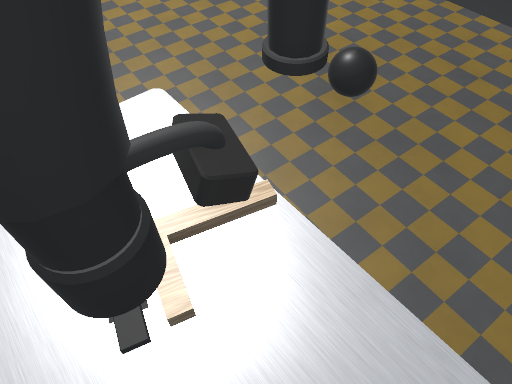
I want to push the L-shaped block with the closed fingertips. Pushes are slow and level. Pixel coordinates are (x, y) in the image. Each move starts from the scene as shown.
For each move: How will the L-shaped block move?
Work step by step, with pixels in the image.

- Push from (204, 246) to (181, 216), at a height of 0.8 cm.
Center of mass: (196, 235)
The line of the push goes through the center of mass.
That leaves almost no lever to turn it.
Answer: It slides along with almost no turn.

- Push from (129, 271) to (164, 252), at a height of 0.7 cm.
Center of mass: (196, 235)
The line of the push goes through the center of mass.
That leaves almost no lever to turn it.
Answer: It slides along with almost no turn.

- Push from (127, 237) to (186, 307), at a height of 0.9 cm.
Center of mass: (196, 235)
Looking along the push, its line passes 4.5 cm right of the center of mass.
Pushing on the right turns it counterclockwise.
Answer: It slides, and turns counterclockwise by about 15° (seen from above).

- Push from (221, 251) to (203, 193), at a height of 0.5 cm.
Center of mass: (196, 235)
Looking along the push, its line passes 1.7 cm right of the center of mass.
Pushing on the right turns it counterclockwise.
Answer: It slides, and turns counterclockwise by about 20° (seen from above).

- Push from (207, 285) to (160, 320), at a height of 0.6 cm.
Center of mass: (196, 235)
Looking along the push, its line passes 4.4 cm left of the center of mass.
Pushing on the left turns it clockwise.
Answer: It slides, and turns clockwise by about 20° (seen from above).

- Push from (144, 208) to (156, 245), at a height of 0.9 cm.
Center of mass: (196, 235)
Looking along the push, its line passes 3.4 cm right of the center of mass.
Pushing on the right turns it counterclockwise.
Answer: It slides, and turns counterclockwise by about 20° (seen from above).

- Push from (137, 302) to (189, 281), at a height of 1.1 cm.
Center of mass: (196, 235)
Looking along the push, its line passes 4.0 cm right of the center of mass.
Pushing on the right turns it counterclockwise.
Answer: It slides, and turns counterclockwise by about 15° (seen from above).

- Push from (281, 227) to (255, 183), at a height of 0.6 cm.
Center of mass: (196, 235)
Looking along the push, its line passes 7.2 cm right of the center of mass.
Pushing on the right turns it counterclockwise.
Answer: It slides, and turns counterclockwise by about 20° (seen from above).
